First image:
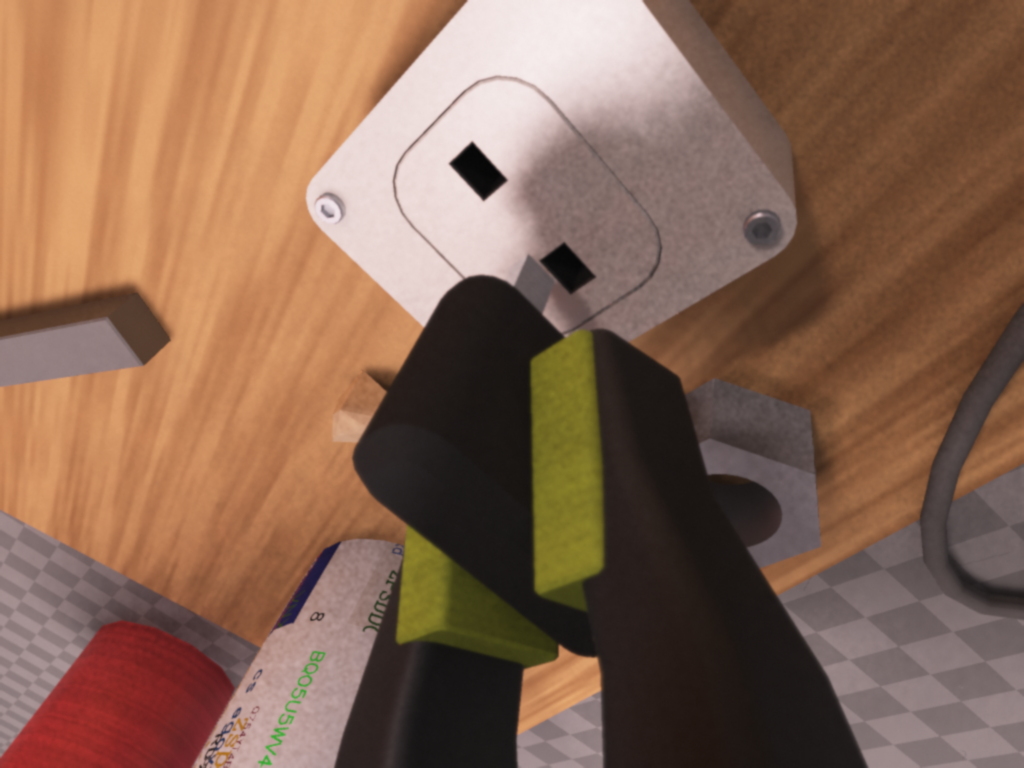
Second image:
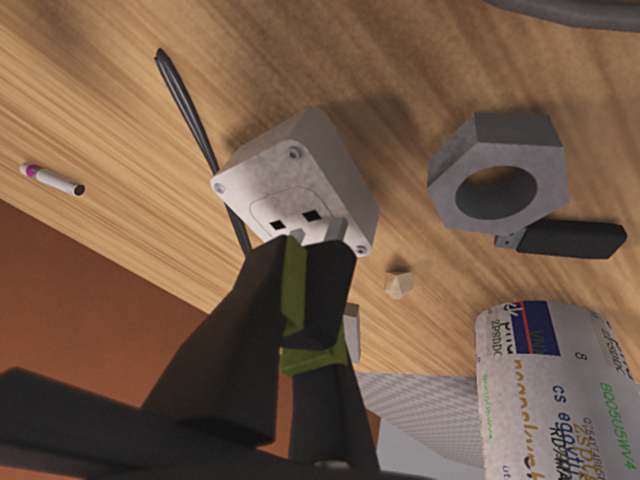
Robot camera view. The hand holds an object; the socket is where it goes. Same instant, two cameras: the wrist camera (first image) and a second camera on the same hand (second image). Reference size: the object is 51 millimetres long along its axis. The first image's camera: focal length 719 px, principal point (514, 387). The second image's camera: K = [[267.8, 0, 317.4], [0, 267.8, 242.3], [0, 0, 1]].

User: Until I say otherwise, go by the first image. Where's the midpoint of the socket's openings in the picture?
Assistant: (524, 221)
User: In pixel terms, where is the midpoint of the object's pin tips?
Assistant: (578, 318)
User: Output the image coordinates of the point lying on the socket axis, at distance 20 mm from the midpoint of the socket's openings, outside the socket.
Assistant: (490, 283)
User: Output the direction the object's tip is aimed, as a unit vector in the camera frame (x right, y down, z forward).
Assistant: [0.24, -0.63, 0.74]
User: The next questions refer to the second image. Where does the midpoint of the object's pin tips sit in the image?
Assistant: (318, 226)
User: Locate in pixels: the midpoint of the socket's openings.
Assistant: (293, 220)
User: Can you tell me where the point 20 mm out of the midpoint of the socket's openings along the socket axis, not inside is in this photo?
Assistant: (277, 253)
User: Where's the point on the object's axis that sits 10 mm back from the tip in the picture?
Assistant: (311, 243)
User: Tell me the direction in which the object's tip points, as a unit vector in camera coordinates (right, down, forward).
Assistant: [0.28, -0.74, 0.61]
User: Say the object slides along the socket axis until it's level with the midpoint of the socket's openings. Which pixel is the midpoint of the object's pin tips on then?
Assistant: (323, 214)
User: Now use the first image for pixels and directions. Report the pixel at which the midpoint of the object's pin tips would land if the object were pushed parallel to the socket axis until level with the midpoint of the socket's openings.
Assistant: (586, 295)
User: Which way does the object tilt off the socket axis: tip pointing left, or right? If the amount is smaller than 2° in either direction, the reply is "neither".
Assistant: neither
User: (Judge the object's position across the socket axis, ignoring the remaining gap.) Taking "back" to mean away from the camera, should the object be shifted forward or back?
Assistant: forward
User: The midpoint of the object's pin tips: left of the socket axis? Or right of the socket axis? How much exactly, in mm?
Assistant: Right, 15 mm
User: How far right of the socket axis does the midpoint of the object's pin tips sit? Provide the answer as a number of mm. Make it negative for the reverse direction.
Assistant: 15
